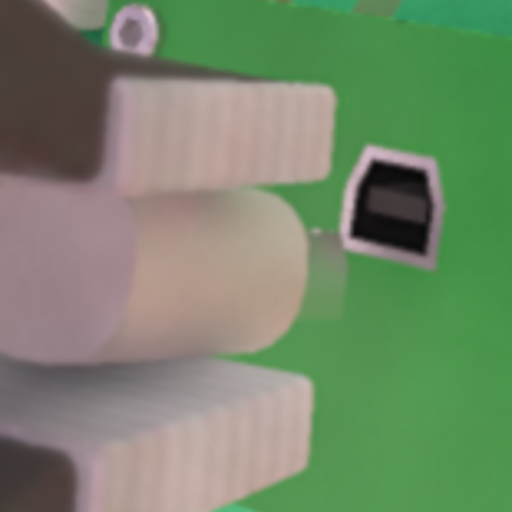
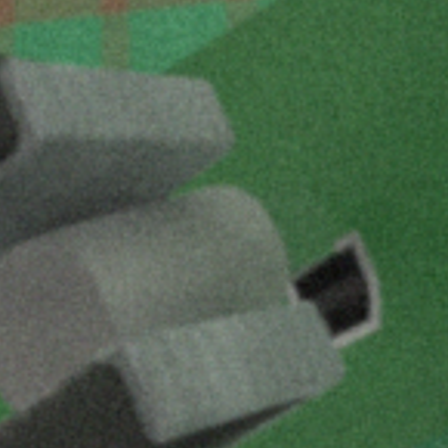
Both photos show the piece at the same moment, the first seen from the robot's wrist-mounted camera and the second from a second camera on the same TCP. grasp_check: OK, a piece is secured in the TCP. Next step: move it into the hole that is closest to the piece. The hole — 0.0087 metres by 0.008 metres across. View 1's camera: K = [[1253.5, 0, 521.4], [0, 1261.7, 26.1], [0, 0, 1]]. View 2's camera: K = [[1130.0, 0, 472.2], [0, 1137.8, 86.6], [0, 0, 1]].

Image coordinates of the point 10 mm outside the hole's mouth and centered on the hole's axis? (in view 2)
x=280, y=306
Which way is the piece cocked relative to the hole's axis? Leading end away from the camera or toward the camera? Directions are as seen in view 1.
away
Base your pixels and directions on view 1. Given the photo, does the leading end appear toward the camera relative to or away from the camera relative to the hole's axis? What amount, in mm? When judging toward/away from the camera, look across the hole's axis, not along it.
away, 5 mm
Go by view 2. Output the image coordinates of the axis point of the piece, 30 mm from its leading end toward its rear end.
x=82, y=316
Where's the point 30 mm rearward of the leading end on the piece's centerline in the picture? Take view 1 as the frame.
x=90, y=263
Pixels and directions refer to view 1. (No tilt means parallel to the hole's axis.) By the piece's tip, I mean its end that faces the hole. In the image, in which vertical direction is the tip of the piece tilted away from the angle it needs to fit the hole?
Down
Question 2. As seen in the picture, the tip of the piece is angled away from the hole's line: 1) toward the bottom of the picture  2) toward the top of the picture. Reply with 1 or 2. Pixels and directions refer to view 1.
1
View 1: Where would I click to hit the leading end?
x=309, y=270
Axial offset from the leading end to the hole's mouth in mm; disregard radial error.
8 mm
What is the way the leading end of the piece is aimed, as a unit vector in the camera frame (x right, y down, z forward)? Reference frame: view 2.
[0.40, -0.09, 0.91]
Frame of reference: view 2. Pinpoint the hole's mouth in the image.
x=334, y=295
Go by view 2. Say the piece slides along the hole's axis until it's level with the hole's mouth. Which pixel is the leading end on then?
x=338, y=229
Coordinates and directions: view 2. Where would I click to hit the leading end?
x=298, y=233
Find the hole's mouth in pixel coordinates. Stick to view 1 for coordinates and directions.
x=393, y=205
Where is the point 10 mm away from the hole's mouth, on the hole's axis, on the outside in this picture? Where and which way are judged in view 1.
x=335, y=213
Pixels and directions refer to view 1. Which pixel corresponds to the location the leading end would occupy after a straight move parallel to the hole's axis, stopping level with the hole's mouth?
x=354, y=261
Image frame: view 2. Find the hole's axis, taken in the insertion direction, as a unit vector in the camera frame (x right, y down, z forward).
[0.41, 0.06, 0.91]
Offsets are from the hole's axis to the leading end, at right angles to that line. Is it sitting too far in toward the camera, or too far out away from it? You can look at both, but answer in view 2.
Too far in toward the camera
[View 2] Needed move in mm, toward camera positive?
-1 mm
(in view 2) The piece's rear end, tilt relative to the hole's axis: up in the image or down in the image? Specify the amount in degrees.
down, 9°
